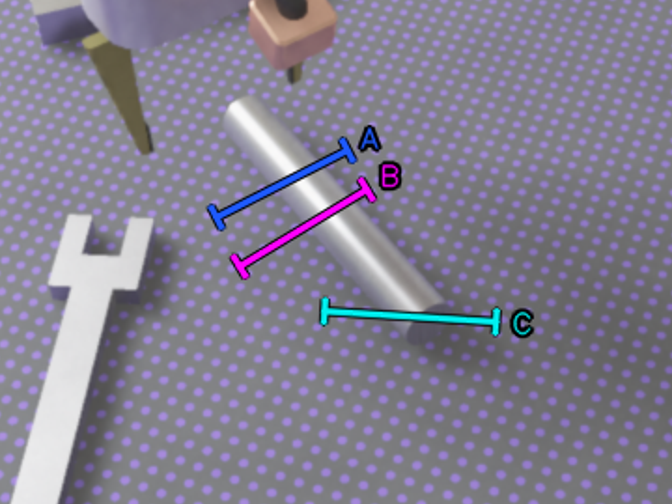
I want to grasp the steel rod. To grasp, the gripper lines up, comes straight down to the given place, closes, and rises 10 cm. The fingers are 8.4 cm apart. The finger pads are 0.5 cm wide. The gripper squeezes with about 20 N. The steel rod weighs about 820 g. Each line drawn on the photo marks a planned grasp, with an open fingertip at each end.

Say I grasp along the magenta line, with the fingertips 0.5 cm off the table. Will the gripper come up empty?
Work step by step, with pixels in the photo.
Open fingertips: [239, 266] and [366, 189]
Way in: clear.
The fingers overlap it by 2.3 cm from their tips.
Width at the pads: 2.7 cm
Once gripped, the pads press on it head-on.
Weight: about 820 g
Center of mass: [330, 213], 0.8 cm horizontally from the middle of where it's gripped
The pads can hold that.
Answer: No
